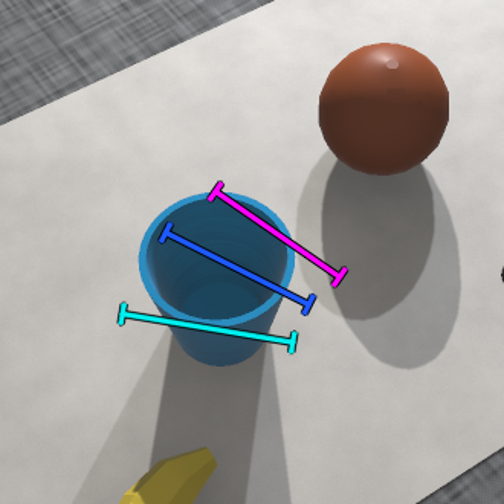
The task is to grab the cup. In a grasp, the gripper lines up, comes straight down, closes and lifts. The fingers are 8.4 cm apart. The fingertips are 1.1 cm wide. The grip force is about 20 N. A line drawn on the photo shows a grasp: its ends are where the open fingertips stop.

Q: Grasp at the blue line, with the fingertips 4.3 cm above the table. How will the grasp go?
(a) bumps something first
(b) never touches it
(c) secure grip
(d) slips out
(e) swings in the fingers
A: c
